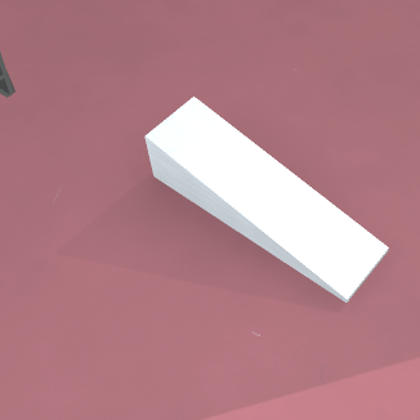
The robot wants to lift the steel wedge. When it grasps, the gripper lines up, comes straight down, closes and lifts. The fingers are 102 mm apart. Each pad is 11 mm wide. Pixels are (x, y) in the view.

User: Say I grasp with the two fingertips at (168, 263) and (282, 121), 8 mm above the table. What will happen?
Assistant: It's held firmly, and lifts cleanly.
